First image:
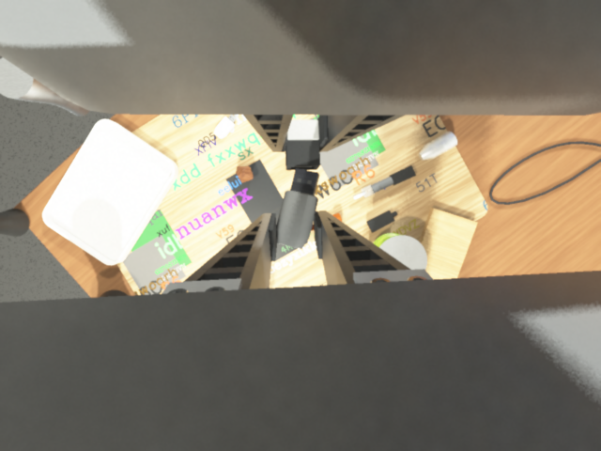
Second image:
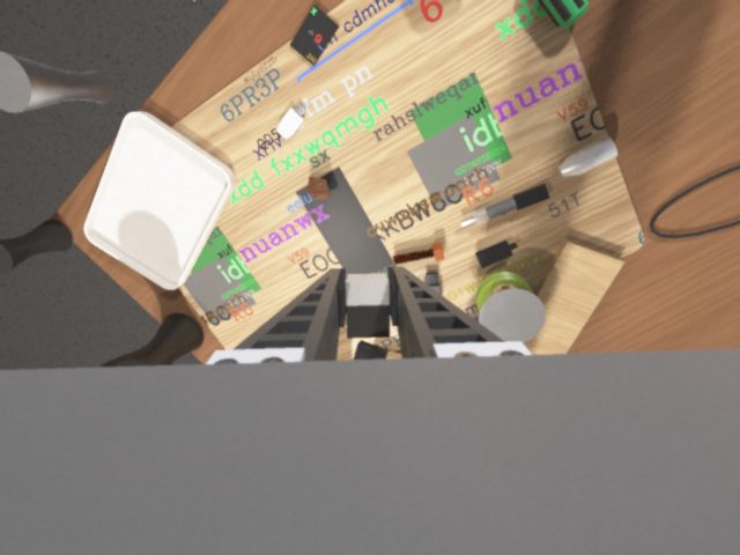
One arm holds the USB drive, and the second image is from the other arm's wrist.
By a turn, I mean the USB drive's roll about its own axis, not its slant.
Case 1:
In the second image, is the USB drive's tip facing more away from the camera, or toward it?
Toward

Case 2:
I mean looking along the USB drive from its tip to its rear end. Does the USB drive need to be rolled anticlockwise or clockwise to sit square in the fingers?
Anticlockwise
